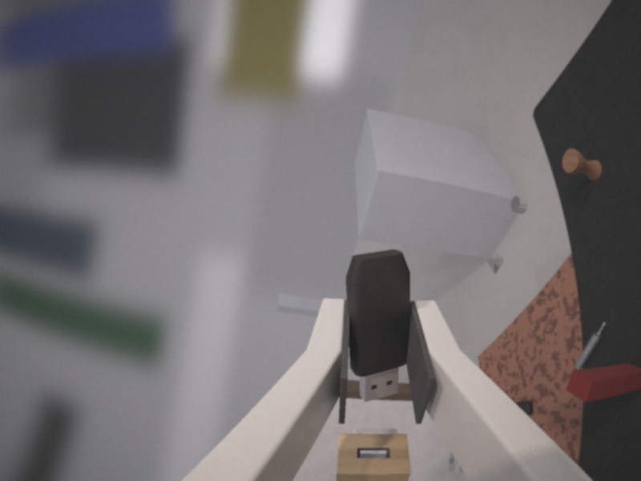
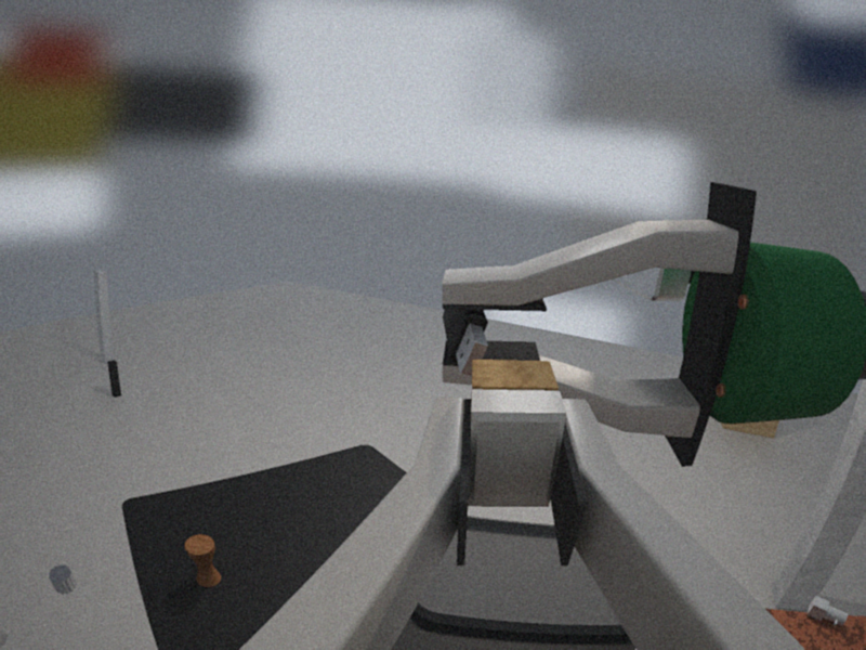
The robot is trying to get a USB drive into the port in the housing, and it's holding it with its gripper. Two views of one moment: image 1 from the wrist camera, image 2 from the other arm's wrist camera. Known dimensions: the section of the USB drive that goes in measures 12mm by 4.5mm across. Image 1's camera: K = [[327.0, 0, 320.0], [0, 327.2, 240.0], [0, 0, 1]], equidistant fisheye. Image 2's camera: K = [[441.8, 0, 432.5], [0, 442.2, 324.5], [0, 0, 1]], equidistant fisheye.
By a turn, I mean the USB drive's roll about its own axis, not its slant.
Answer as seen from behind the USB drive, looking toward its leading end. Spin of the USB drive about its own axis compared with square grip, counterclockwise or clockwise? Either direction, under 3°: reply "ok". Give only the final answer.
counterclockwise
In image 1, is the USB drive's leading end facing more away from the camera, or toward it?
away
